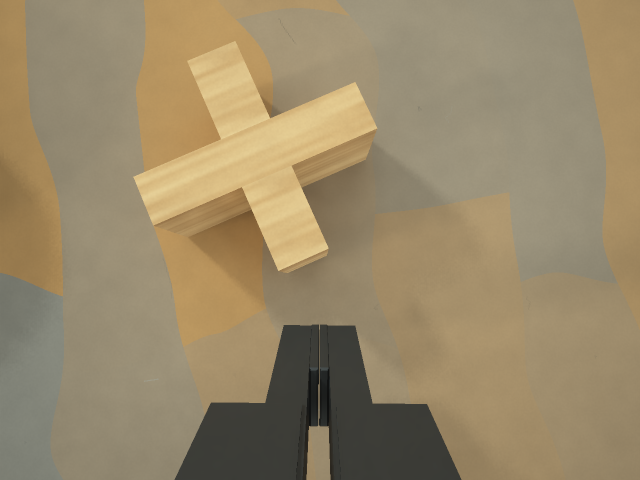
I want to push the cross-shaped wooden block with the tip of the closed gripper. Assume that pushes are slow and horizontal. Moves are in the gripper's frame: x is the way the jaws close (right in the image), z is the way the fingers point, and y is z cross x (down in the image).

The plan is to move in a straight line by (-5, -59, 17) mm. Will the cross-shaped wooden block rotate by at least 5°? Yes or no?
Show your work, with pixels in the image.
The push goes from (319, 347) to (305, 161).
In the image, it goes mostly up.
The center of mass is at (263, 167). Projected to the push's height, it's at (260, 161).
The push's line passes right of the center of mass.
Pushing up, right of the center of mass, turns it counterclockwise.
Answer: Yes

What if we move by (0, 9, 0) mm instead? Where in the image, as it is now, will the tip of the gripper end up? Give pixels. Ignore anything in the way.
(319, 374)

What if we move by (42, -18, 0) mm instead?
(453, 294)

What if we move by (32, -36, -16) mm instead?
(439, 248)

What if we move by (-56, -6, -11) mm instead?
(126, 343)

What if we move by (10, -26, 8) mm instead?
(350, 263)

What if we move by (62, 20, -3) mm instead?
(512, 411)
